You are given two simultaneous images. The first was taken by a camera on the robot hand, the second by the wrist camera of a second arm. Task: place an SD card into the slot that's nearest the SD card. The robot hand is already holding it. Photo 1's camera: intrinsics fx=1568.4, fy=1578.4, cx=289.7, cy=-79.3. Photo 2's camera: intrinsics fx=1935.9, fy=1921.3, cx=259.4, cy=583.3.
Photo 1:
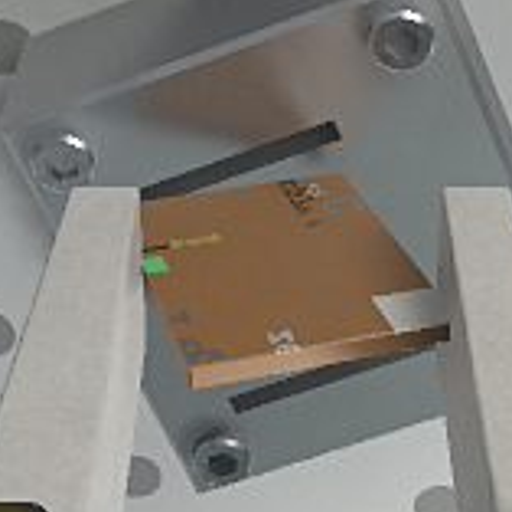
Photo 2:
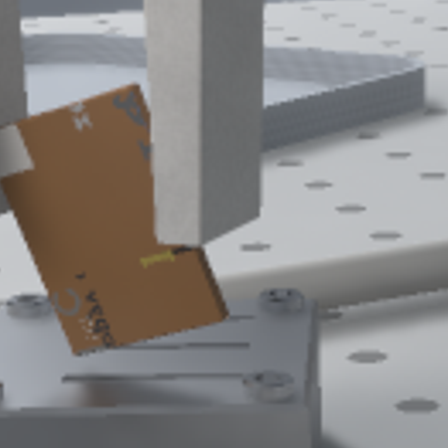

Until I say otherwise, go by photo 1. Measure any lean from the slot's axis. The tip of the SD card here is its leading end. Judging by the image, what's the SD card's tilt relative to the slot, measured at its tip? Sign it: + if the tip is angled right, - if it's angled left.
-17°
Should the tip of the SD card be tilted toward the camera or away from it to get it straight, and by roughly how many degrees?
Toward the camera, 9°
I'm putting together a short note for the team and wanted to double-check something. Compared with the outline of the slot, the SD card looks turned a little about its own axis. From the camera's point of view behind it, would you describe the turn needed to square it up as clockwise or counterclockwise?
Counterclockwise
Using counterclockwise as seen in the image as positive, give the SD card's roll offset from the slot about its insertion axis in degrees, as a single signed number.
-22
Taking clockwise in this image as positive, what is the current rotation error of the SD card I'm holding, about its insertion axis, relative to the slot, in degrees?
+22°
